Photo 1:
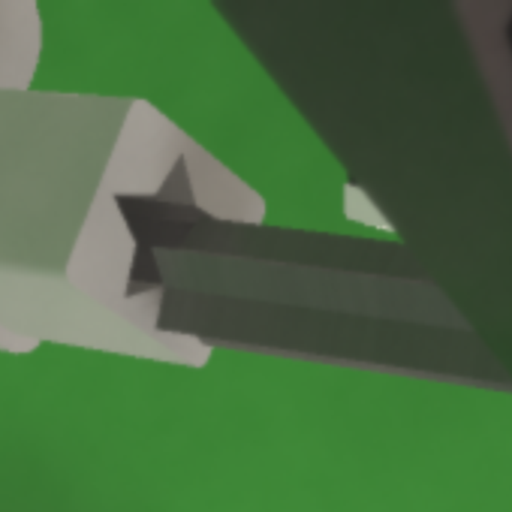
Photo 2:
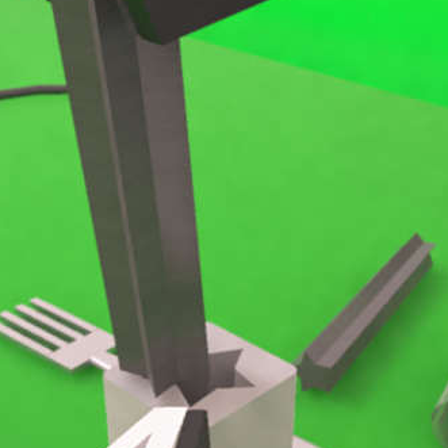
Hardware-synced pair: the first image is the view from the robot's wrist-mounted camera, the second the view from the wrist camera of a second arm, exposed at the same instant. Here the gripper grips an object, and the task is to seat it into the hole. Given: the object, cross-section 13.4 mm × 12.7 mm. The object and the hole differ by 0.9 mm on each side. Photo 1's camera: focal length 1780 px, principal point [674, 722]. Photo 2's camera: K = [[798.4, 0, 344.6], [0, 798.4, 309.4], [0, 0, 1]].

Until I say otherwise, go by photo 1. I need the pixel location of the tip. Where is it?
[188, 283]
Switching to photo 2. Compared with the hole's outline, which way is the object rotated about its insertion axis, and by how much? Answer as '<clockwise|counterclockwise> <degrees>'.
clockwise 4
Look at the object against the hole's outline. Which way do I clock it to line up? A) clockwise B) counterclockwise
B
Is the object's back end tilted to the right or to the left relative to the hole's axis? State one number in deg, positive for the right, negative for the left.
-4
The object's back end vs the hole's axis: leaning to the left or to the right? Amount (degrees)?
Left, 4°
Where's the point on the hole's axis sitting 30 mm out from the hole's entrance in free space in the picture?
[199, 179]
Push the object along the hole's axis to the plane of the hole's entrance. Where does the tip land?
[169, 371]
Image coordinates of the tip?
[169, 364]
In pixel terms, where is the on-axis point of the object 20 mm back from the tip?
[154, 251]
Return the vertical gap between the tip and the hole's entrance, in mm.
1.2 mm
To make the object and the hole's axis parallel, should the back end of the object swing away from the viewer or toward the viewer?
Away
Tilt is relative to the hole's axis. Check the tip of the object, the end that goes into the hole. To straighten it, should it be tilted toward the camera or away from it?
Toward the camera
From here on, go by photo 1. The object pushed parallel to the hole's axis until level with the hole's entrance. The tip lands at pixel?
[180, 282]
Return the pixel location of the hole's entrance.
[171, 238]
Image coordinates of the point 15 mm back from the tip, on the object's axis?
[309, 300]
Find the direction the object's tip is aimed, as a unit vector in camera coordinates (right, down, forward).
[-0.92, -0.20, 0.35]
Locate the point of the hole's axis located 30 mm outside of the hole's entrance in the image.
[393, 266]
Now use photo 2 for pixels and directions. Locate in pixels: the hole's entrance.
[201, 371]
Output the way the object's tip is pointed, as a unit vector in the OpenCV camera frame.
[-0.04, 0.78, 0.62]
